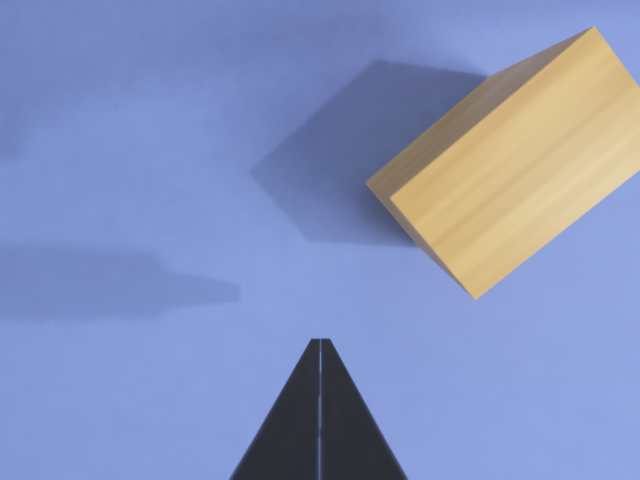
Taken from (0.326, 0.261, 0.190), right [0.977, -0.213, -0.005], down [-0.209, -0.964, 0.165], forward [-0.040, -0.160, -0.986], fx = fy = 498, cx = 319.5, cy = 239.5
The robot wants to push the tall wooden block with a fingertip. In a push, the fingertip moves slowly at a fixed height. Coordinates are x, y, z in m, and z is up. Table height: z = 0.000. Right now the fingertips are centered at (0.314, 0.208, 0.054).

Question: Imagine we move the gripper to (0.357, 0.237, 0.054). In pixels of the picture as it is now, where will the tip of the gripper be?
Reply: (452, 220)

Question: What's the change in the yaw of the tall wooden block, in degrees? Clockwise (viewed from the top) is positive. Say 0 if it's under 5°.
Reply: 0

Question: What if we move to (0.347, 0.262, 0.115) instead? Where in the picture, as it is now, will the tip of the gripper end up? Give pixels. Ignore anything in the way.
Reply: (464, 121)

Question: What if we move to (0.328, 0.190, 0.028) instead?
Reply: (371, 359)
